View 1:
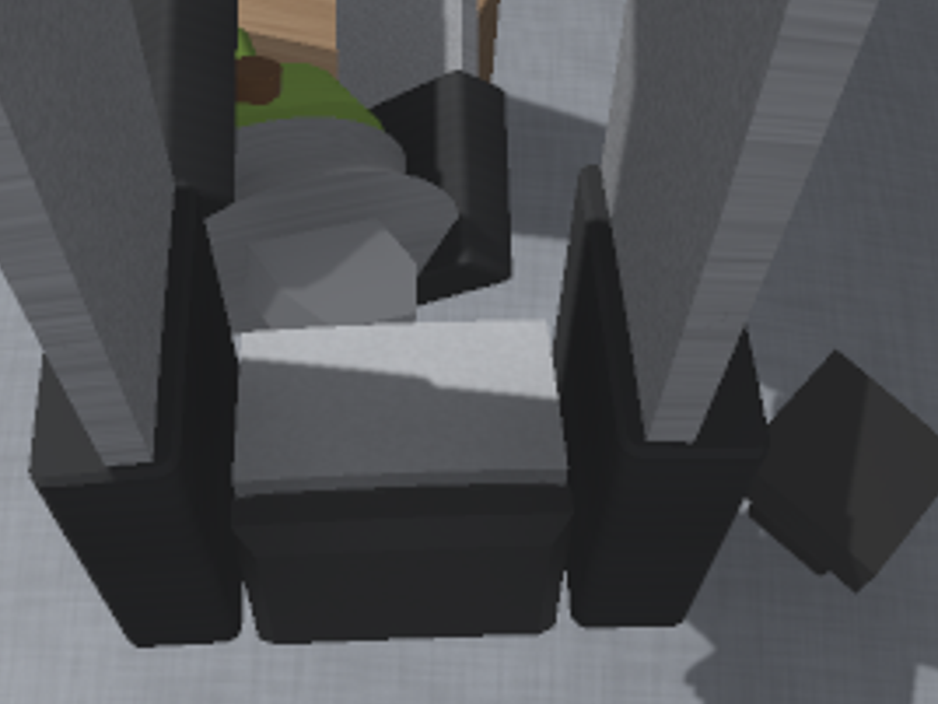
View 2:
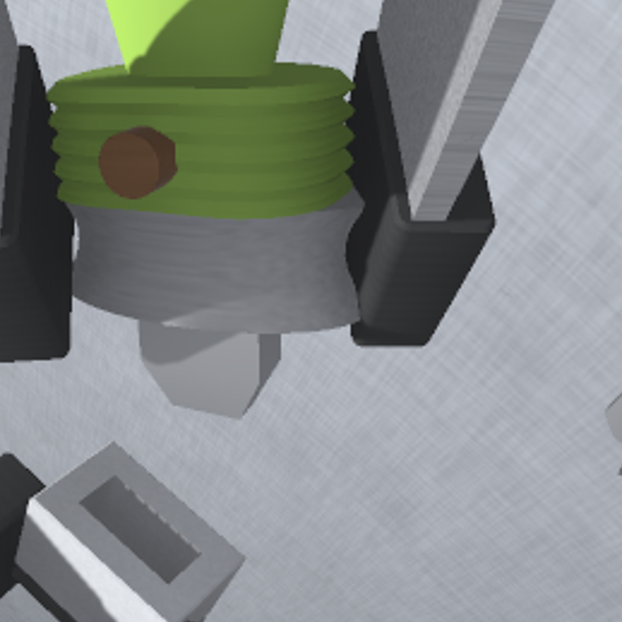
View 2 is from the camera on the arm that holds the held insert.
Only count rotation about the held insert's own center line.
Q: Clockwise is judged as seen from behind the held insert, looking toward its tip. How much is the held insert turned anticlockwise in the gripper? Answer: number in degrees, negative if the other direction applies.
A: -27
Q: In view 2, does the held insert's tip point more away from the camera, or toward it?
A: away
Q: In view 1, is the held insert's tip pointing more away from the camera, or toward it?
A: toward
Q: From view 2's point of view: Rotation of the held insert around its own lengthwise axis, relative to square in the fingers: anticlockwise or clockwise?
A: clockwise
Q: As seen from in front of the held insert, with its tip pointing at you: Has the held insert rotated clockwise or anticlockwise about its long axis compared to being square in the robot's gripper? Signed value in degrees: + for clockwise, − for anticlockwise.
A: -27
